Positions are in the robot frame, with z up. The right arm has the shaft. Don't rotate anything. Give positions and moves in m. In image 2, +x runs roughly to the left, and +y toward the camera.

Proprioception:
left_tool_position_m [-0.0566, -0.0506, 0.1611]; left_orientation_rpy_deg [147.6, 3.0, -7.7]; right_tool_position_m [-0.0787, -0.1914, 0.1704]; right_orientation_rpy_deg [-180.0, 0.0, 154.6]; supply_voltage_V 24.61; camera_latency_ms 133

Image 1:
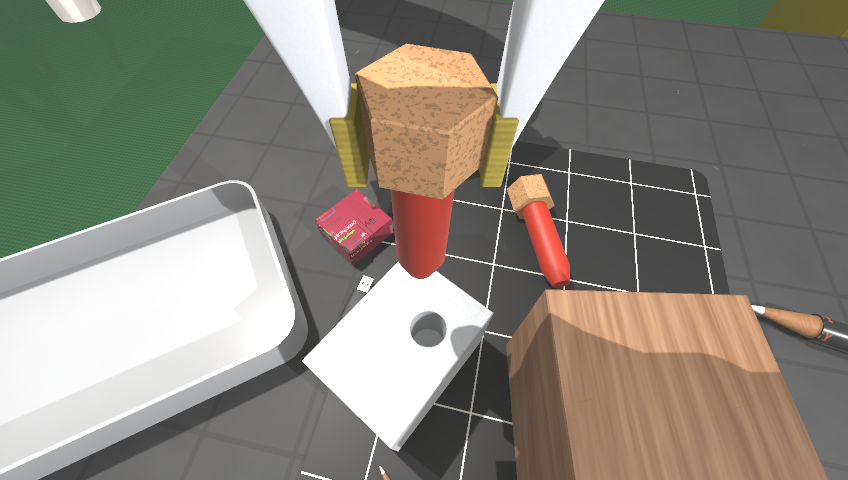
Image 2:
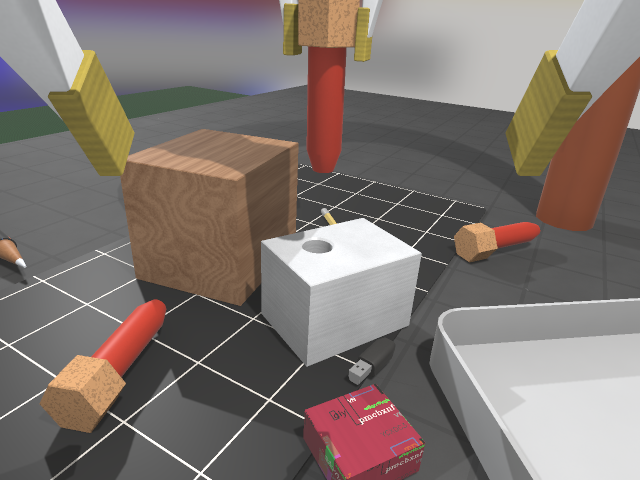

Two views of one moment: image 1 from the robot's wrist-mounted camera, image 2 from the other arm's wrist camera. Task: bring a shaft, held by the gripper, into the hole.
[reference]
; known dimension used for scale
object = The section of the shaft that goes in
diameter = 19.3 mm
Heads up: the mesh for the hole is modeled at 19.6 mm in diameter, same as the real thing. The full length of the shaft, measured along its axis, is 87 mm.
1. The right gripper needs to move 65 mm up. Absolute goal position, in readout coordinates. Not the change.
[-0.0787, -0.1914, 0.2354]
